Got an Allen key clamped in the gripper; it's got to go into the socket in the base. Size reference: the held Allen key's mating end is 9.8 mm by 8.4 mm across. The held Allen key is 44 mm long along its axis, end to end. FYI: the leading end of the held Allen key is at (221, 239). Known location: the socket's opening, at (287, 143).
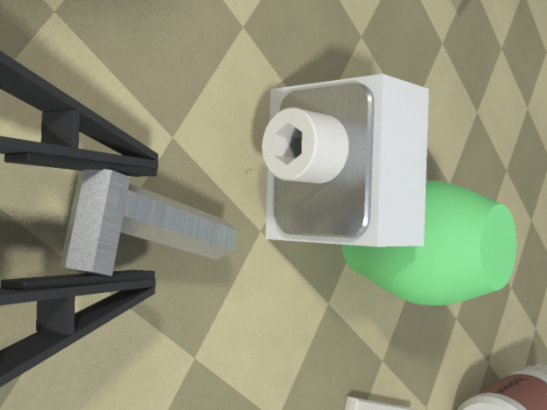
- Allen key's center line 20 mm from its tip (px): (166, 221)
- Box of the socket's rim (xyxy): [273, 123, 302, 164]
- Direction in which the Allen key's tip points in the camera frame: [0.50, 0.23, 0.83]
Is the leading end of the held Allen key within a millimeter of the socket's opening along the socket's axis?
No
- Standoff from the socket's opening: 11.0 mm
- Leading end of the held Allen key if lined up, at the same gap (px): (255, 138)
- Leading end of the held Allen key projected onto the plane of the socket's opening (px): (253, 239)
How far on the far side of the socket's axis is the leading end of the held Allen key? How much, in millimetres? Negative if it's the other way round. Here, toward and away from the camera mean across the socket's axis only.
8.8
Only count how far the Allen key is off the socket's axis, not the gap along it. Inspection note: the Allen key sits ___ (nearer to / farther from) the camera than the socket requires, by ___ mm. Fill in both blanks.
Farther from, 8.8 mm
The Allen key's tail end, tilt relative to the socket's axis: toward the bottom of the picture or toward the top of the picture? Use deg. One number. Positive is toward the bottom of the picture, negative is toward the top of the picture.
-12
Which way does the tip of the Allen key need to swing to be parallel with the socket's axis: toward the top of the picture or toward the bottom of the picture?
Up
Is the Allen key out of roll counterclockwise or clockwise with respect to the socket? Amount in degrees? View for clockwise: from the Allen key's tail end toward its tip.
1 deg counterclockwise
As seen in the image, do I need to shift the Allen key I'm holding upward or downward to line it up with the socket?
upward
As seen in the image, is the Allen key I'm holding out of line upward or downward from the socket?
downward
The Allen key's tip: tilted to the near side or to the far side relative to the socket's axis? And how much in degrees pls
10 deg to the far side
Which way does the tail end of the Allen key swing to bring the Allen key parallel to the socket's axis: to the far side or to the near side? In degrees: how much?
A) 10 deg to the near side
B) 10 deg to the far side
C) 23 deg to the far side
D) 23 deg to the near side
B
